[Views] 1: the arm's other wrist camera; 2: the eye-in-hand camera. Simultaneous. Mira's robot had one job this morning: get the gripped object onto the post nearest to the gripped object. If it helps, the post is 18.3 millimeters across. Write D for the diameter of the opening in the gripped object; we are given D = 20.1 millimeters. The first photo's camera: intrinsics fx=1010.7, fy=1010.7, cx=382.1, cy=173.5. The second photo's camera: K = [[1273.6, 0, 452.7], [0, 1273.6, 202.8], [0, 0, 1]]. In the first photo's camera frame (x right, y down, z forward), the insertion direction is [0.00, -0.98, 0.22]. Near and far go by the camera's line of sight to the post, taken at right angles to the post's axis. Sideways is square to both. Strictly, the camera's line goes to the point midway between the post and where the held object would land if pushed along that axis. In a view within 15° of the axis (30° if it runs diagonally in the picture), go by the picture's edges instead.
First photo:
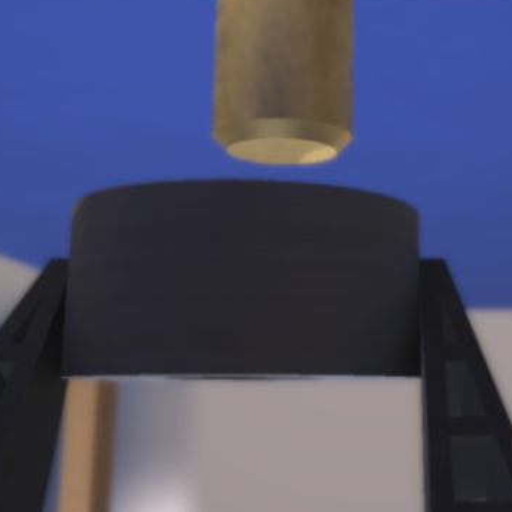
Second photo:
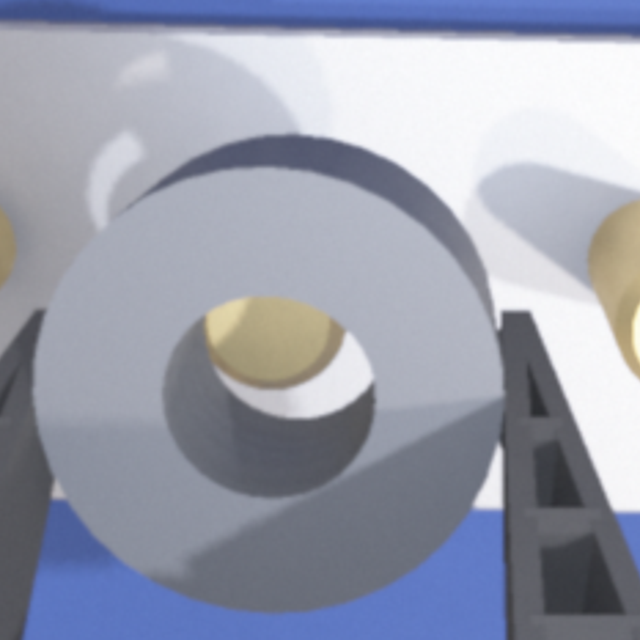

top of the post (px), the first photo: (282, 151)
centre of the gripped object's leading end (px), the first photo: (249, 214)
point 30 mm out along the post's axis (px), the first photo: (276, 386)
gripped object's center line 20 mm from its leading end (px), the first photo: (244, 370)
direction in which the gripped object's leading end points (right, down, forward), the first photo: [0.00, -0.98, 0.22]
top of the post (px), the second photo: (268, 322)
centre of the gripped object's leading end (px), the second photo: (295, 331)
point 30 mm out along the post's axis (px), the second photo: (222, 416)
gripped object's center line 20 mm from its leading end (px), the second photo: (270, 395)
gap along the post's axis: 8.0 mm
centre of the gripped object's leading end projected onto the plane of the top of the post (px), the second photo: (304, 311)
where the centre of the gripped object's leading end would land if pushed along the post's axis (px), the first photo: (251, 154)

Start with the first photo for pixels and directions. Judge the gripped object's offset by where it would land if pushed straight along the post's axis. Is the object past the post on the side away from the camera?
Yes

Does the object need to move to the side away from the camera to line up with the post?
No
